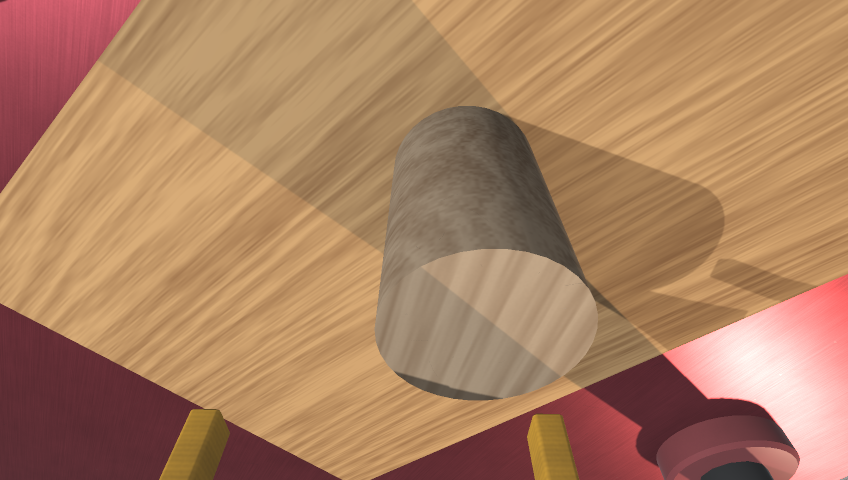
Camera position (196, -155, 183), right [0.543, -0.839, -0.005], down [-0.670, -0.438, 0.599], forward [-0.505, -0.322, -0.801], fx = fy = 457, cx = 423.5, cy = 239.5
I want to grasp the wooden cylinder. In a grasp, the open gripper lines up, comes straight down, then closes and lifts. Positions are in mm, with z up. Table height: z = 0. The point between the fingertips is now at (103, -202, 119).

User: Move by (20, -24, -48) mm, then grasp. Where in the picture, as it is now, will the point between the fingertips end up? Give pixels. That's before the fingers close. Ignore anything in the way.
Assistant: (484, 281)

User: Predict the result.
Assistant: It's held firmly, and lifts cleanly.
